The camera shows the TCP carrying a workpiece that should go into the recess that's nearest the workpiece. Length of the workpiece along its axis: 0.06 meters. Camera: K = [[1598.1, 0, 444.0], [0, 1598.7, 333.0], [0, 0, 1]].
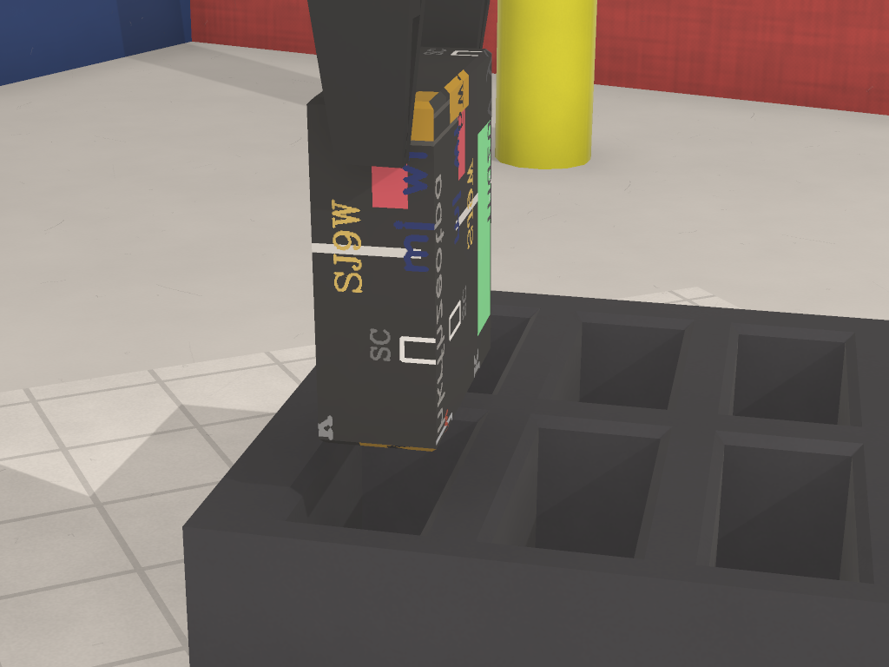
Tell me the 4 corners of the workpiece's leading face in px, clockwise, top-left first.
[392, 347], [484, 353], [432, 451], [325, 442]

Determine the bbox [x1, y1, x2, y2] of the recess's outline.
[281, 402, 477, 529]

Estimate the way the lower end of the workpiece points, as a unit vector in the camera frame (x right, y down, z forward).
[0.01, 0.94, 0.34]

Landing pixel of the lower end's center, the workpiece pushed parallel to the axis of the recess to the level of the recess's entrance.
[410, 454]

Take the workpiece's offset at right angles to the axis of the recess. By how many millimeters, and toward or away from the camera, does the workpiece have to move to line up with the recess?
3 mm toward the camera.

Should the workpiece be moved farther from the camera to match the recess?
No

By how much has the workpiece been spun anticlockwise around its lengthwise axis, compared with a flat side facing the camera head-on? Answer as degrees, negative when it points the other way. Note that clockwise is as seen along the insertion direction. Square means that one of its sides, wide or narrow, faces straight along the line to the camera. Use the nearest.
-14

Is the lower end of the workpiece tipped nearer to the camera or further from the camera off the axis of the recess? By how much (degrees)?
0 degrees
